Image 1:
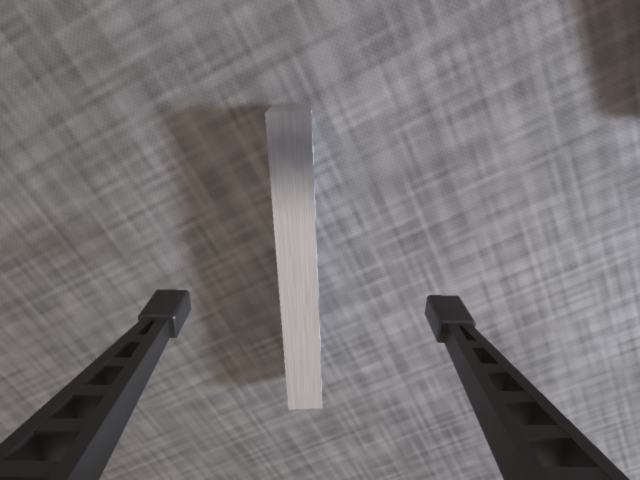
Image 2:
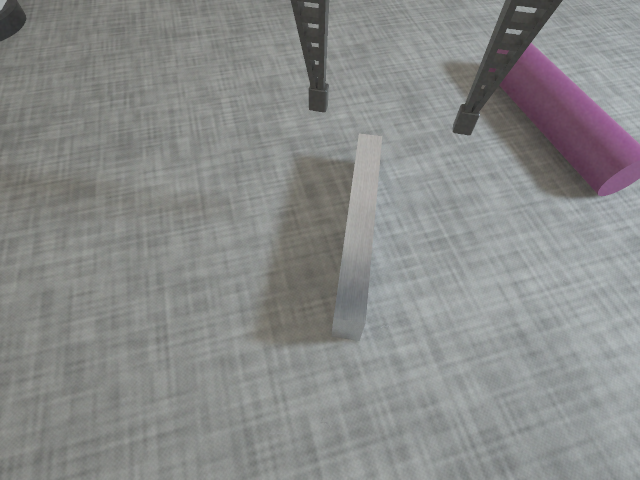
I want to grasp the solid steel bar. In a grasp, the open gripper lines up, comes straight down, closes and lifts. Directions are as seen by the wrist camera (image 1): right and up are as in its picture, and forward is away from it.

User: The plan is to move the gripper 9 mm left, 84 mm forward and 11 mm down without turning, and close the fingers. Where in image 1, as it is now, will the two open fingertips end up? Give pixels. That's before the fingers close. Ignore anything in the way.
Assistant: (223, 297) and (365, 300)

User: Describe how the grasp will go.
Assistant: It's held firmly, and lifts cleanly.

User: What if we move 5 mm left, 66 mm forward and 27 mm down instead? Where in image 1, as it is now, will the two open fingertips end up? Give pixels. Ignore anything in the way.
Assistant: (223, 336) and (377, 339)

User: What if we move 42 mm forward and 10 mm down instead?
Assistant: (222, 308) and (399, 312)

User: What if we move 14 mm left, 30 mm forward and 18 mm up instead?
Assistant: (178, 241) and (369, 245)

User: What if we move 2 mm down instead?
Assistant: (190, 306) and (425, 311)

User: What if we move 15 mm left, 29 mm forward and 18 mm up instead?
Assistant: (173, 241) and (365, 246)

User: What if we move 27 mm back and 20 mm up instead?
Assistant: (155, 235) and (453, 242)

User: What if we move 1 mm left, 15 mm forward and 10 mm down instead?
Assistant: (200, 323) and (411, 327)
